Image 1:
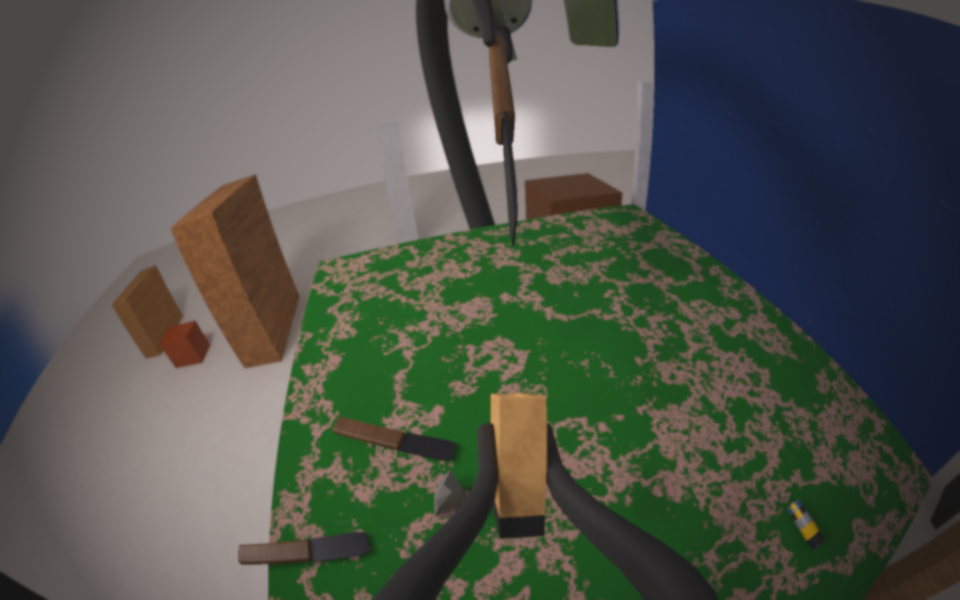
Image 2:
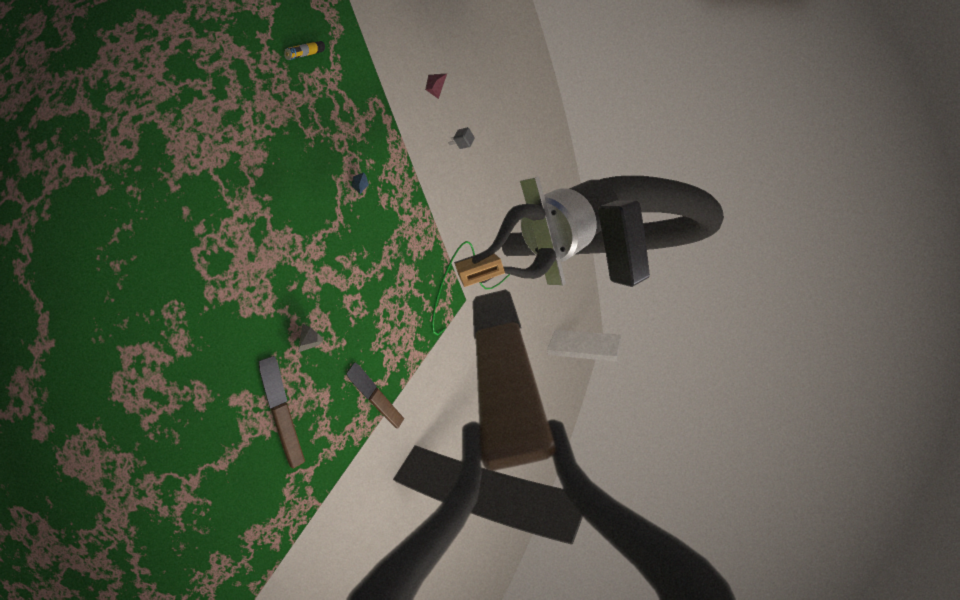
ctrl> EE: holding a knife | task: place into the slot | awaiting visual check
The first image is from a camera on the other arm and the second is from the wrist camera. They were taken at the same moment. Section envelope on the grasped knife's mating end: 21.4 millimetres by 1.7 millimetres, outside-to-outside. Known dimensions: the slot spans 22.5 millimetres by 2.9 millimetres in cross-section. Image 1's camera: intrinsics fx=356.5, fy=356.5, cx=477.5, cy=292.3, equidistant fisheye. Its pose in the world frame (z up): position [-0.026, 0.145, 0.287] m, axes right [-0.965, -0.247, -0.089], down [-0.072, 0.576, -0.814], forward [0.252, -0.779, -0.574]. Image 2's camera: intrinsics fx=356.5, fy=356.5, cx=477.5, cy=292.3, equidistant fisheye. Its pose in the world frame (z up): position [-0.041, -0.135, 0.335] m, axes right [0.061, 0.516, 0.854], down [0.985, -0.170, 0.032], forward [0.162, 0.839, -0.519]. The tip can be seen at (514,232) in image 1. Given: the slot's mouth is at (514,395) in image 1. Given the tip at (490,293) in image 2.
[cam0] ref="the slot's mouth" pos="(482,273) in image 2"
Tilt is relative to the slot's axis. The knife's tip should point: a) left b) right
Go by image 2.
a
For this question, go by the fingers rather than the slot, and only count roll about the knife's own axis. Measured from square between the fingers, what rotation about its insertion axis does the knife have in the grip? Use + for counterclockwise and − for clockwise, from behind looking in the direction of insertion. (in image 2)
15°
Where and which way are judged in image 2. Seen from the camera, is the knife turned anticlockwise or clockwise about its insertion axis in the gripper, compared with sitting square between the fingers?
Anticlockwise
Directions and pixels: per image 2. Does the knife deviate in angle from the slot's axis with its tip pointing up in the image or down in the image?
Up
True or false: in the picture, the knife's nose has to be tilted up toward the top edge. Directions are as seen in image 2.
False
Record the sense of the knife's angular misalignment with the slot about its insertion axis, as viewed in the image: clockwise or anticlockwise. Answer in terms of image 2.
clockwise
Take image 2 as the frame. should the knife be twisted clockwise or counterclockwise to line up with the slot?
counterclockwise
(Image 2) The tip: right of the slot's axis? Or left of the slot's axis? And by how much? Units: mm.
4.5 mm left
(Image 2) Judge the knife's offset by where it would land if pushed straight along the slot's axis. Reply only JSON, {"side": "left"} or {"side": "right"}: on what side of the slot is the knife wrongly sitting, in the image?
{"side": "left"}
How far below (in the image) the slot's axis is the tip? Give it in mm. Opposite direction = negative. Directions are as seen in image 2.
-0.6
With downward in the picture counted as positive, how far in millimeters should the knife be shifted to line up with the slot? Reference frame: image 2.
+0.6 mm
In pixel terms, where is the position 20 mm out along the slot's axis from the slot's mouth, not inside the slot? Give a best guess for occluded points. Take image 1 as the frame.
(513,326)
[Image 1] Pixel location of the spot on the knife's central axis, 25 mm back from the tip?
(509,176)
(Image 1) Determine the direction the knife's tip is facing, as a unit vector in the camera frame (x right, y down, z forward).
[0.02, 0.92, -0.40]
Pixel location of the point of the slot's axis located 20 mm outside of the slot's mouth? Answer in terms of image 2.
(487,280)
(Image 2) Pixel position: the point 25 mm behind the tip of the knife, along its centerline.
(493,310)
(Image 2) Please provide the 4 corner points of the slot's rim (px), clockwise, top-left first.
(466,276), (496,266), (497,269), (468,280)
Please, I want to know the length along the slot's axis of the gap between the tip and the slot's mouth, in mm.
52.2
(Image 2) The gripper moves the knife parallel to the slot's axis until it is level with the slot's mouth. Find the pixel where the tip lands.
(476,272)
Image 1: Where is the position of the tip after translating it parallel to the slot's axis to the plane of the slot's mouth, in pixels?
(519,394)
